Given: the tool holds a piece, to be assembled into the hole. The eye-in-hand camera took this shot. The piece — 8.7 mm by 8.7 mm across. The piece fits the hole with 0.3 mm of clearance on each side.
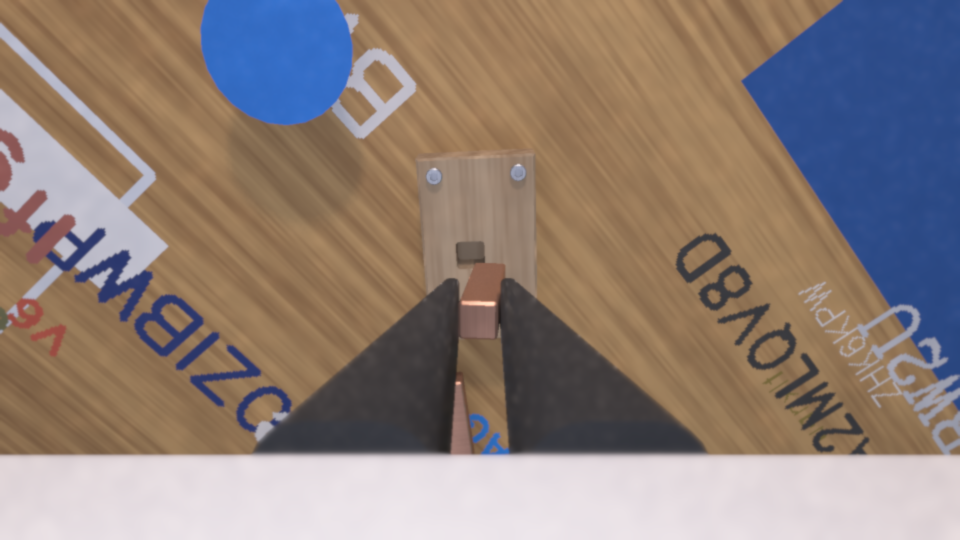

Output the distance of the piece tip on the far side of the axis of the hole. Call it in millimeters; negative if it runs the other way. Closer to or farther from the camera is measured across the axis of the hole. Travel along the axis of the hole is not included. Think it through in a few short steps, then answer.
Tip at (490, 277), hole at (470, 255)
Gap along the axis ≈ 29.5 mm
Pushed straight in, it lands at (488, 246)
Its miss has a component of 9.0 px towards the camera
Scale that way ≈ 2.92 px/mm
Offset = 9.0 / 2.92 = 3.1 mm
So: -3.1
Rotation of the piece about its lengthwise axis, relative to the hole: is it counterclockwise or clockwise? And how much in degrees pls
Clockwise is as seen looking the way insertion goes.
Clockwise, 3 degrees
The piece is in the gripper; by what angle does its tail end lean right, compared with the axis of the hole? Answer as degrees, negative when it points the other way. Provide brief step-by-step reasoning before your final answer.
Tip at (490, 277)
30 mm back along its center line: (480, 312)
If it were straight, that would be at (492, 323)
The difference has a component of 11.9 px left
At about 4.38 px/mm, that's 11.9 / 4.38 = 2.7 mm
Its tail end leans asin(2.7 / 30) = 5° that way, so its tip points right
So: -5
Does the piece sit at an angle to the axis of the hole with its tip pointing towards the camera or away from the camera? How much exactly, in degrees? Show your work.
If it were straight, the piece would be seen about 20° from end-on
It's seen about 16° from end-on
Its tail end leans 20 - 16 = 4° towards the camera, so its tip points away from the camera
So: Away, 4 degrees
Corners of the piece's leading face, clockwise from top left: (476, 264), (503, 264), (503, 291), (476, 290)
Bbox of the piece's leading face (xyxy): [476, 264, 503, 291]
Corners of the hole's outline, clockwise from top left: (455, 242), (484, 241), (485, 268), (457, 269)
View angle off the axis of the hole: 18 degrees
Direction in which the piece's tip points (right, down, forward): [0.09, -0.25, 0.96]
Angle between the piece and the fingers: 6 degrees
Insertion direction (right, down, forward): [0.00, -0.33, 0.94]
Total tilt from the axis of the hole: 7 degrees
